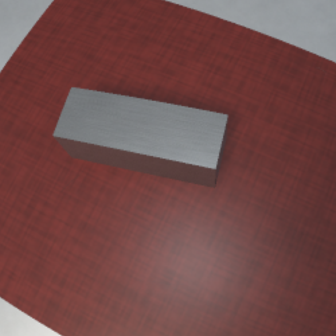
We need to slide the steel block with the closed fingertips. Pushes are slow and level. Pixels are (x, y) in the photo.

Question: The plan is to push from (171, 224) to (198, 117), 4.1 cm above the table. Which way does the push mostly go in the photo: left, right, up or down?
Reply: up

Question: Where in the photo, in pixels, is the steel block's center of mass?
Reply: (142, 137)

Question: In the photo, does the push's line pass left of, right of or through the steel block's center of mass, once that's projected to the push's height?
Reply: Right of it

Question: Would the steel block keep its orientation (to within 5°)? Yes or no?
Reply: No
